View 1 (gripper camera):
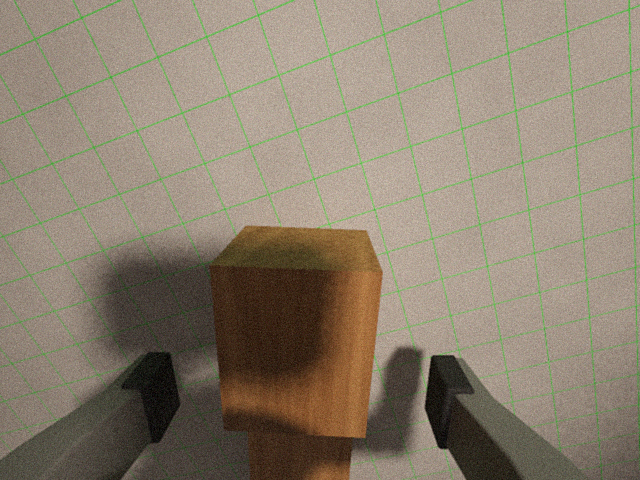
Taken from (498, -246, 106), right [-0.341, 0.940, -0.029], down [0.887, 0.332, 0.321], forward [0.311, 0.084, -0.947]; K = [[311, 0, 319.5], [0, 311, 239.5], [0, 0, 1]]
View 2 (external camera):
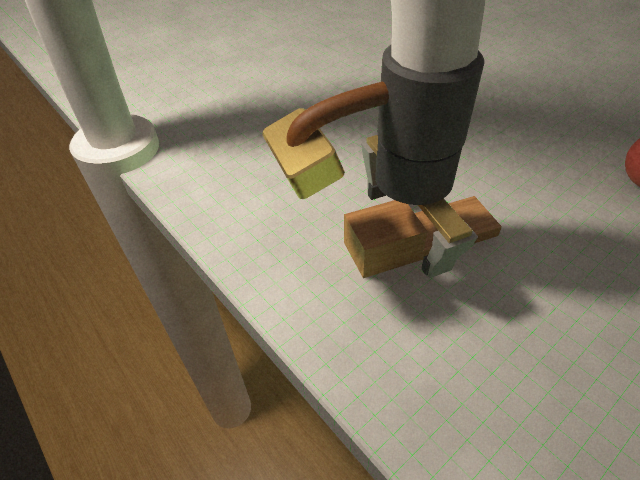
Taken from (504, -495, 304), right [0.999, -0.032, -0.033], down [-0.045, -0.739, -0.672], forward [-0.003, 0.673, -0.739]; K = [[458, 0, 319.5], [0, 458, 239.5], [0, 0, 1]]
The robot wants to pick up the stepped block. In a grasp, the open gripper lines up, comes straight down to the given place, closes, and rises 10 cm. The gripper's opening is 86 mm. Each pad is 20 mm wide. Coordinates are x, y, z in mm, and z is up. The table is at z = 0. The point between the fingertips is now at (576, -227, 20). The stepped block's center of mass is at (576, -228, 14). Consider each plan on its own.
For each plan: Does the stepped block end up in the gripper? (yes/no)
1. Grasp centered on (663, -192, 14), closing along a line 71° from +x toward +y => no
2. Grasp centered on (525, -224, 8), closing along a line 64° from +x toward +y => no
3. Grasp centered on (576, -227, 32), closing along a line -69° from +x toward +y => yes
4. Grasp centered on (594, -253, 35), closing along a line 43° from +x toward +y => no
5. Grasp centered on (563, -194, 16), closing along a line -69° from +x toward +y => no
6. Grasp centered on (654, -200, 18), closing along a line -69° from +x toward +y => no
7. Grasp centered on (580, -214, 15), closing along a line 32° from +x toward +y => no
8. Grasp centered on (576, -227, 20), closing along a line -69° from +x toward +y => yes
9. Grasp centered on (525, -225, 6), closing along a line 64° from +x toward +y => no
